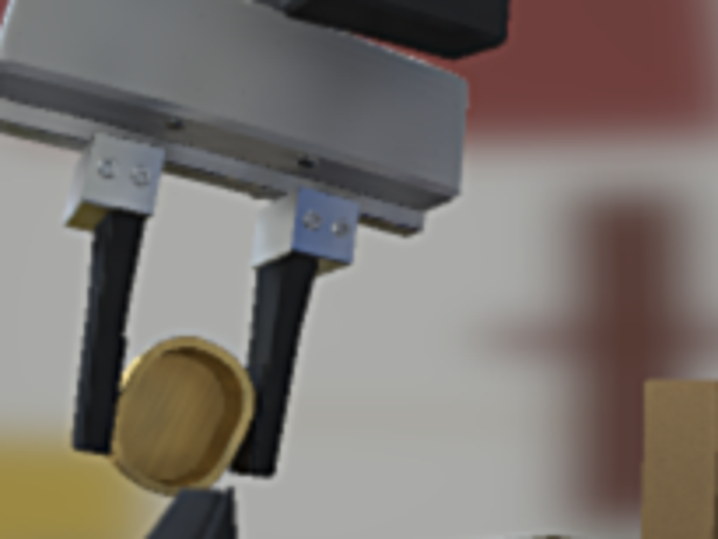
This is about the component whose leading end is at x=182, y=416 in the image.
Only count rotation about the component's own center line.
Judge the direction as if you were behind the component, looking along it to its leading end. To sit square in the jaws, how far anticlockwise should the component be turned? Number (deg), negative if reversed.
-19

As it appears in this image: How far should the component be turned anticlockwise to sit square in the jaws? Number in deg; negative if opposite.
+19

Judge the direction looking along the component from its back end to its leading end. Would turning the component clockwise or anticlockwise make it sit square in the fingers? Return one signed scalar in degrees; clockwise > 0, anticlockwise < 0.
+19
